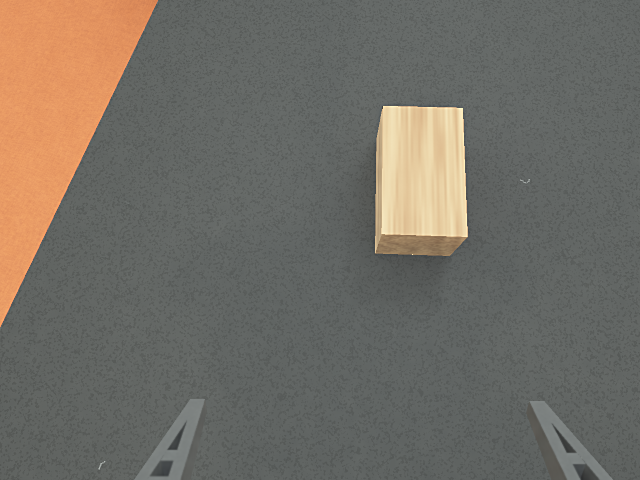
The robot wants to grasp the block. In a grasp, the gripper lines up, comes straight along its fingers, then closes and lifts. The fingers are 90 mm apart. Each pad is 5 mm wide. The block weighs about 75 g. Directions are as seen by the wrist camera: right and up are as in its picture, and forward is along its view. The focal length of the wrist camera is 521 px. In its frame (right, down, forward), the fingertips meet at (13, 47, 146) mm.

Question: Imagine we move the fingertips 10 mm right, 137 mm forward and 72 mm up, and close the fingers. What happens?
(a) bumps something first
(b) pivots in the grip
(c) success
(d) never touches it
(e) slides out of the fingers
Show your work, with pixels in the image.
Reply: Open fingertips: (279, 192) and (445, 192)
Their height above the table: 26 mm
Way in: a finger hits the block at (453, 213).
Answer: a

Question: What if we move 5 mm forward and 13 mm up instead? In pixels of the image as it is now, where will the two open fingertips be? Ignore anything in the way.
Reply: (209, 355) and (520, 357)

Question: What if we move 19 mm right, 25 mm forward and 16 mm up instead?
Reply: (280, 331) and (555, 332)

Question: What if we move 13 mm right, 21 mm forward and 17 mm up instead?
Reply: (262, 330) and (543, 331)

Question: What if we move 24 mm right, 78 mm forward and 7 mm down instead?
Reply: (301, 364) and (511, 365)

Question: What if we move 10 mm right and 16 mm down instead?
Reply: (240, 461) and (562, 464)

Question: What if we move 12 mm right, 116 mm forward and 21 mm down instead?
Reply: (281, 374) and (460, 375)

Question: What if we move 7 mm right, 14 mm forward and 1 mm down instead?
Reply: (239, 395) and (533, 397)

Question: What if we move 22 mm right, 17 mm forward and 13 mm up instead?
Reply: (286, 347) and (574, 349)
